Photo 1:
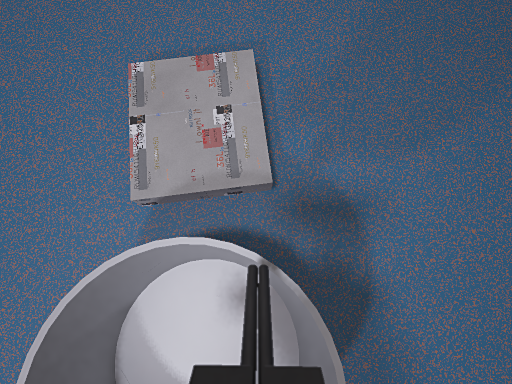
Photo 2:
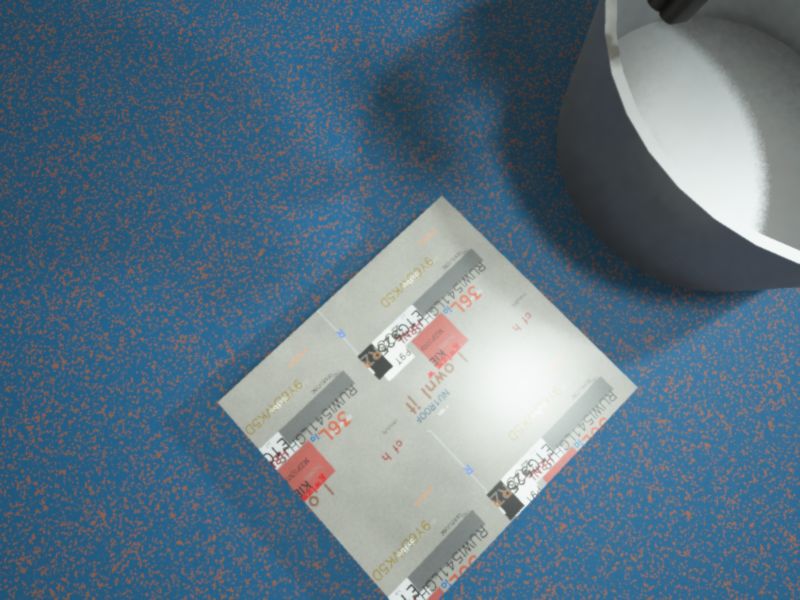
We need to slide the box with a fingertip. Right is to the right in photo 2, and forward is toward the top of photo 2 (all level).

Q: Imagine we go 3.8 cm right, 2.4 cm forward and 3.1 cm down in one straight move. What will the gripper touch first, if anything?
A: Nothing
